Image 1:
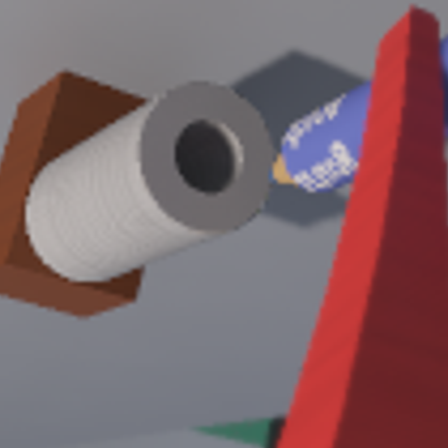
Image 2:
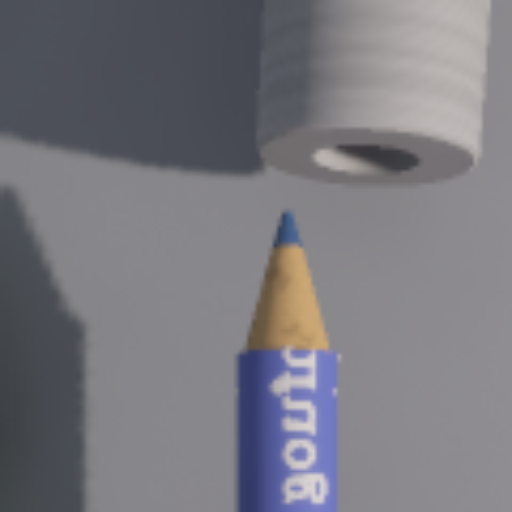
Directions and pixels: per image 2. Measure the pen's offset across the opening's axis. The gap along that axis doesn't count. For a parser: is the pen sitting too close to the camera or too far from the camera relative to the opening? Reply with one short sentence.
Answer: It is too close to the camera.

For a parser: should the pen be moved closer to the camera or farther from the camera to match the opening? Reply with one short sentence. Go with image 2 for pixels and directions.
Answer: It should be moved farther from the camera.

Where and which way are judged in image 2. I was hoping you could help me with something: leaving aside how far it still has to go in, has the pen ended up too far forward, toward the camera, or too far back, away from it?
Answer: forward

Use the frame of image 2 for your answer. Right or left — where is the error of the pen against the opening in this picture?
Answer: Left

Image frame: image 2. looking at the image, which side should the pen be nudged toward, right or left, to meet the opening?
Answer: right

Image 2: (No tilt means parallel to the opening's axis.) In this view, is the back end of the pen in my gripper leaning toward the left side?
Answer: No

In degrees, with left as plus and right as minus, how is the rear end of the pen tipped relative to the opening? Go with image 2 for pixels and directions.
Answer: -3°
